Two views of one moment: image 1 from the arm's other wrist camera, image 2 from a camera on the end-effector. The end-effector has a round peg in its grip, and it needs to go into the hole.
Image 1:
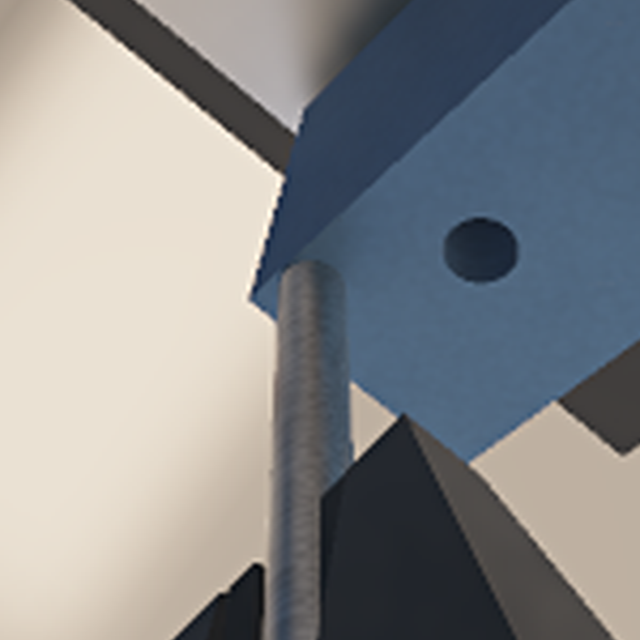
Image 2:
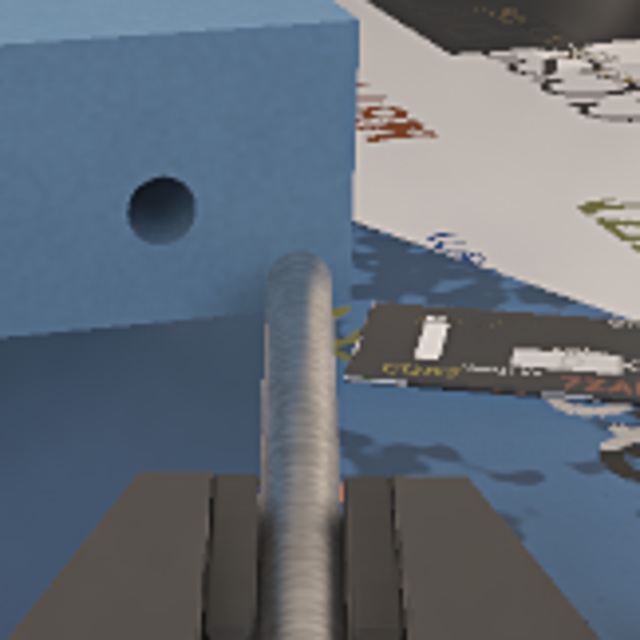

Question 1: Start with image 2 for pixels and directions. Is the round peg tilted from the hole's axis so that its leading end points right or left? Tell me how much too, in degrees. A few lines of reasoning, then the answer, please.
Leading end at (299, 280)
30 mm back along its center line: (300, 512)
If it were straight, that would be at (455, 485)
The difference has a component of 147.6 px left
At about 18.94 px/mm, that's 147.6 / 18.94 = 7.8 mm
Its back end leans asin(7.8 / 30) = 15° that way, so its leading end points right
Answer: Right, 15 deg
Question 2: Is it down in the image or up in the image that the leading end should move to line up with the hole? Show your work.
Leading end at (299, 280), hole at (161, 211)
Gap along the axis ≈ 0.7 mm
Pushed straight in, it lands at (296, 277)
Its miss has a component of 74.9 px down in the image
Scale that way ≈ 14.78 px/mm
Offset = 74.9 / 14.78 = 5.1 mm
Answer: Up
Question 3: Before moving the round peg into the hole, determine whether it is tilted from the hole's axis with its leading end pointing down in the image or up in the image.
Up
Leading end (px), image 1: (312, 293)
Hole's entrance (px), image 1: (480, 251)
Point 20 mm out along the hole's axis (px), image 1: (448, 471)
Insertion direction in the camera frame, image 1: [0.20, -0.71, 0.67]
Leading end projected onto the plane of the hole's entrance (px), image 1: (313, 286)
